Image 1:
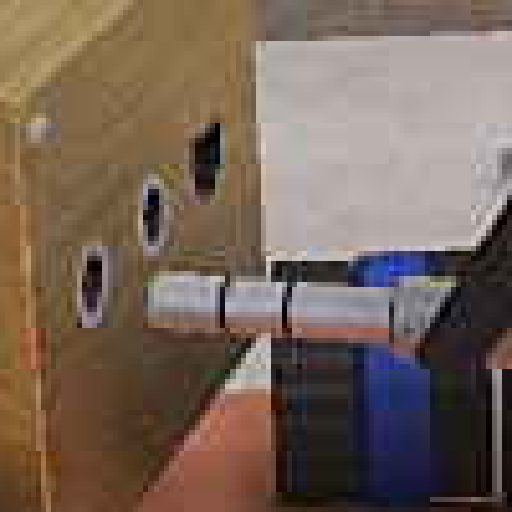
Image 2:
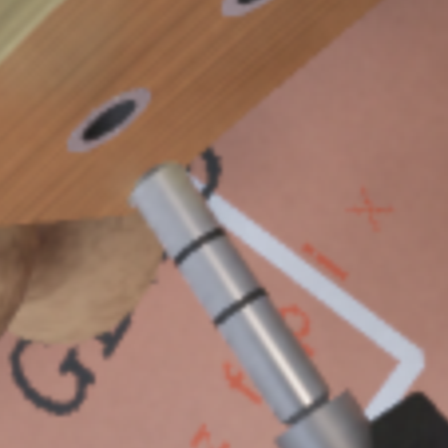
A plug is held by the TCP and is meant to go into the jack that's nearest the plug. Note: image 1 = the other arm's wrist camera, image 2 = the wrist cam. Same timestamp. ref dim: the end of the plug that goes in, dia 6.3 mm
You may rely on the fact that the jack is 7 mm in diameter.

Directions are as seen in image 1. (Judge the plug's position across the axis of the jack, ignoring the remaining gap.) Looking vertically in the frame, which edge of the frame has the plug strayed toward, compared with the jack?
The bottom edge
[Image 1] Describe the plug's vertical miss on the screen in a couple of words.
Too far down
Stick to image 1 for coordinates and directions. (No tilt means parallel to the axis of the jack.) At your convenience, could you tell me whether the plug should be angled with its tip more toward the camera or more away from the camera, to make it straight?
Toward
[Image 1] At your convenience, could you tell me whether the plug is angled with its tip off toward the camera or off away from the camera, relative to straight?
Away
